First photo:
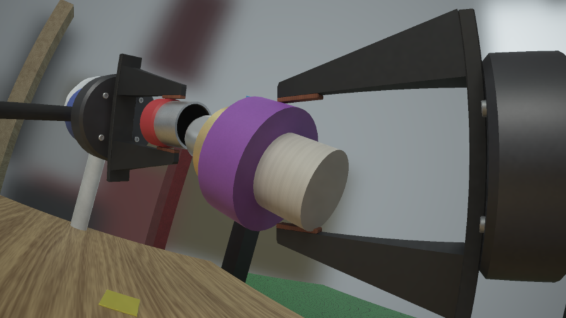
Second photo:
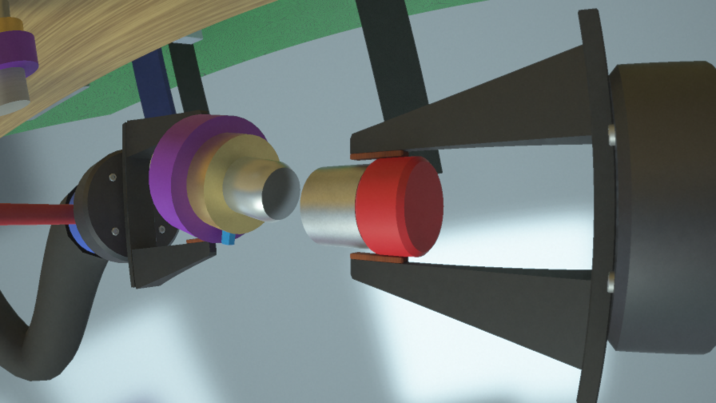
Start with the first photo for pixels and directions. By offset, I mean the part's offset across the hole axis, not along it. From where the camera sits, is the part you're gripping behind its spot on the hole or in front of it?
In front
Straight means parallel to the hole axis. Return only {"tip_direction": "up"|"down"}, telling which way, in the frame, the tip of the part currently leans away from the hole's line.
{"tip_direction": "up"}
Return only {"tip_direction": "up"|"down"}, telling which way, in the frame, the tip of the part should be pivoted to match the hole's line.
{"tip_direction": "down"}
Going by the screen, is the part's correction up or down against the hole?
The correction is up on the screen.
